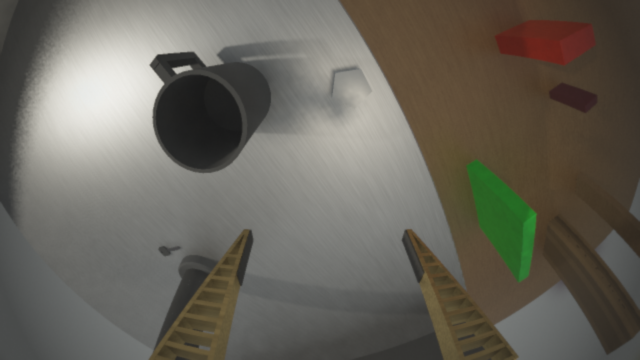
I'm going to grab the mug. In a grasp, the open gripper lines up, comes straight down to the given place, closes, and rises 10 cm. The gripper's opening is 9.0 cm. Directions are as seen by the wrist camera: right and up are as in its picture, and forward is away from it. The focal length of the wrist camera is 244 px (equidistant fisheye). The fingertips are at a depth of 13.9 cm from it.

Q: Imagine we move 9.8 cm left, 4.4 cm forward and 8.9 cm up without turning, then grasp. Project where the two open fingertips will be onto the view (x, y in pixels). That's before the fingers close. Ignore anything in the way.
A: (164, 115) and (259, 109)

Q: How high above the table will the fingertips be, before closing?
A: 7.5 cm

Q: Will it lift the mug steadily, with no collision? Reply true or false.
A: true

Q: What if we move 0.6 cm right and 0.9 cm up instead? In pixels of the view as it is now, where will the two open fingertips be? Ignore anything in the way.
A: (261, 219) and (412, 219)

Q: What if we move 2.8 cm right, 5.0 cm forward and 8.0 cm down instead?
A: (307, 311) and (407, 305)

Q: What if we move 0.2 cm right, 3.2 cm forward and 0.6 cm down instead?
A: (267, 233) and (391, 233)

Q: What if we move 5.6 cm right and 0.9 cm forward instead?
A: (346, 233) and (469, 227)

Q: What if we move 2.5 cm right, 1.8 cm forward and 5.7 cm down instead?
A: (299, 307) and (420, 299)

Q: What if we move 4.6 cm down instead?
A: (257, 304) and (397, 302)

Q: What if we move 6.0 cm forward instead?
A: (272, 219) and (379, 219)
